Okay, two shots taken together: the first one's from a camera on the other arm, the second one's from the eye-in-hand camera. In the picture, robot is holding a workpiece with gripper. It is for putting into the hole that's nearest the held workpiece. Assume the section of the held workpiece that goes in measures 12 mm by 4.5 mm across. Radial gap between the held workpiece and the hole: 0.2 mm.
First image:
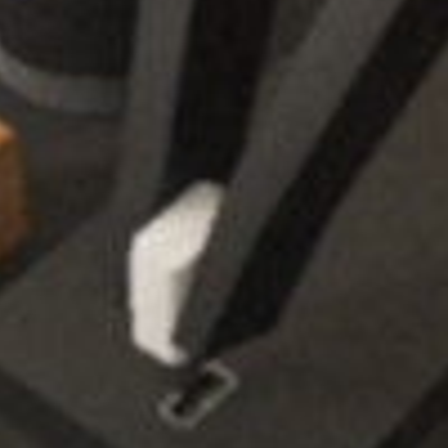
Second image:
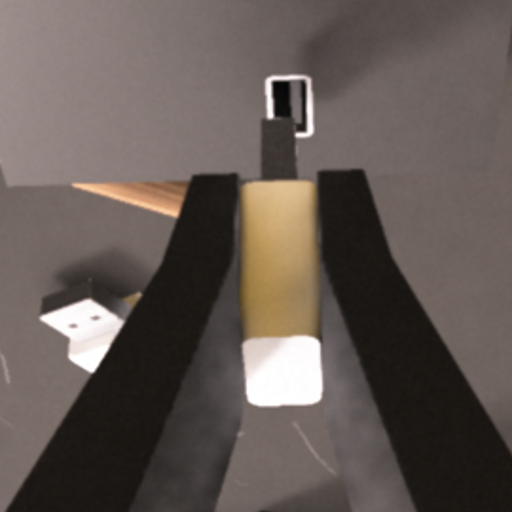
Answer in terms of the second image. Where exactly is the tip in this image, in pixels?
[279, 143]
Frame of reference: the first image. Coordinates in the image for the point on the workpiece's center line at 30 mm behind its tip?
[190, 242]
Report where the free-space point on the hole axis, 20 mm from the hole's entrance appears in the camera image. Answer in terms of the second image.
[292, 230]
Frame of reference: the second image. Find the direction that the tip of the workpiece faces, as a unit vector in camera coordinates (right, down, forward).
[-0.02, -0.78, 0.63]
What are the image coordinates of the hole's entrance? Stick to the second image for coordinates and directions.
[289, 107]
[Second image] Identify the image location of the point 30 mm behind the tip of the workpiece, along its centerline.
[282, 344]
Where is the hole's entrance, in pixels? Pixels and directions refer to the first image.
[198, 395]
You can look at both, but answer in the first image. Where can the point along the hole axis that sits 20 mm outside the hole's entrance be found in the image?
[197, 318]
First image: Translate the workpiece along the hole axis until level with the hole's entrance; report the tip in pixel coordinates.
[191, 390]
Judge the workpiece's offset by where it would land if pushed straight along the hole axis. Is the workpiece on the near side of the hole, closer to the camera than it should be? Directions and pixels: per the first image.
No
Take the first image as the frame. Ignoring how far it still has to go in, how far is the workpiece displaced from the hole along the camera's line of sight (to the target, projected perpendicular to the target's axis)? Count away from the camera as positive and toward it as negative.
+1.1 mm
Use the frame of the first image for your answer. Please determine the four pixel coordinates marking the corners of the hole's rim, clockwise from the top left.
[163, 410], [210, 366], [232, 380], [185, 425]
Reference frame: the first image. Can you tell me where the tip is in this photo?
[191, 367]
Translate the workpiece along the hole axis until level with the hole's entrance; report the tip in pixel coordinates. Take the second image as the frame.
[278, 106]
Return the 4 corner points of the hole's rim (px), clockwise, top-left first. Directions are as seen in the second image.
[270, 79], [306, 78], [308, 133], [273, 134]
